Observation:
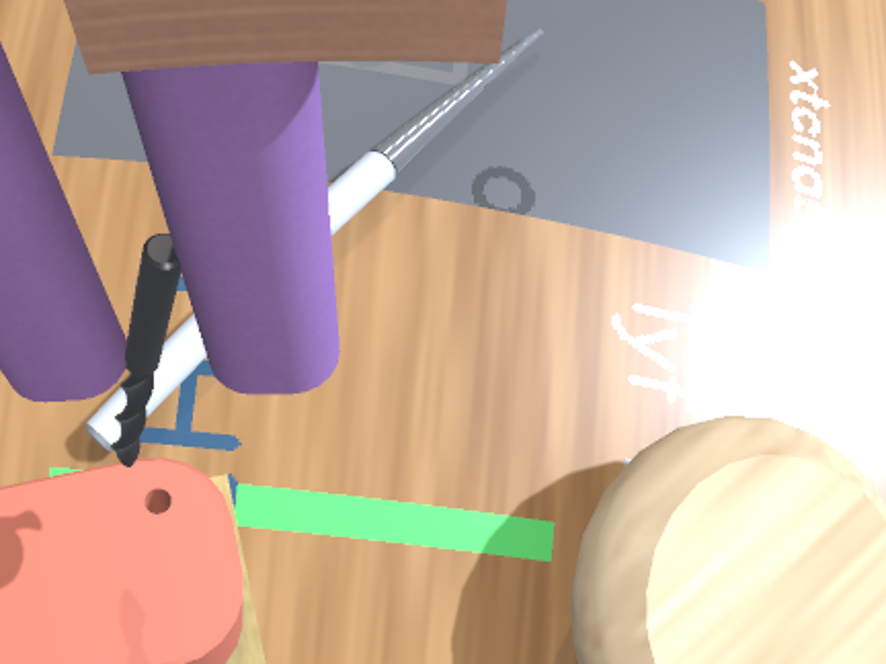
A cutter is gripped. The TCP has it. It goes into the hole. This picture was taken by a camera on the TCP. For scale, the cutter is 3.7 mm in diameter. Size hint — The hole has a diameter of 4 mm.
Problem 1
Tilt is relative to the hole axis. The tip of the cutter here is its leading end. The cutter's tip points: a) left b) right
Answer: a

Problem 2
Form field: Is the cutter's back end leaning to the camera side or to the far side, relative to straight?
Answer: The back end leans 4° to the camera side.

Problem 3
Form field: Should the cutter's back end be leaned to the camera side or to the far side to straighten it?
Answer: The back end should be leaned 4° to the far side.

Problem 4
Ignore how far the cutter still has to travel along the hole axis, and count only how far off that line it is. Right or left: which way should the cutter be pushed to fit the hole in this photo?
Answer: It should be pushed to the right.

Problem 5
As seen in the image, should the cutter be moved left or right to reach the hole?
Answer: Right
